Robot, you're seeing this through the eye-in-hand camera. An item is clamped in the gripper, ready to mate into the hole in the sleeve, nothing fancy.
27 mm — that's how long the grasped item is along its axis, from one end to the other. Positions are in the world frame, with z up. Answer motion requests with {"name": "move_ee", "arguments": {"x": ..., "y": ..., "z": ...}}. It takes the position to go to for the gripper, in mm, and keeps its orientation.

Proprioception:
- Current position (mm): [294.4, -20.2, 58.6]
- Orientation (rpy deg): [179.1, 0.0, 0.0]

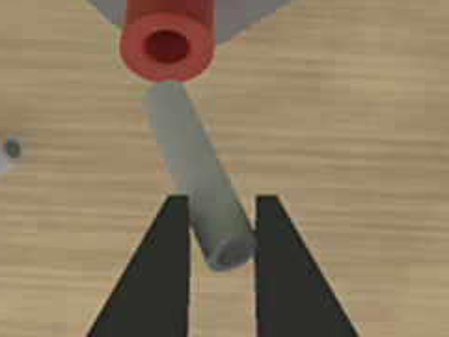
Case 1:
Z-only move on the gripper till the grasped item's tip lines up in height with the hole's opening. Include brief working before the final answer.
Now at [294.4, -20.2, 58.6]
Move by [0.0, 0.0, -10.5]
x: 294.4 + 0.0 = 294.4
y: -20.2 + 0.0 = -20.2
z: 58.6 - 10.5 = 48.1
=> {"name": "move_ee", "arguments": {"x": 294.4, "y": -20.2, "z": 48.1}}
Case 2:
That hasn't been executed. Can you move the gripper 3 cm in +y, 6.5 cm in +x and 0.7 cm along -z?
{"name": "move_ee", "arguments": {"x": 359.4, "y": 9.8, "z": 51.6}}
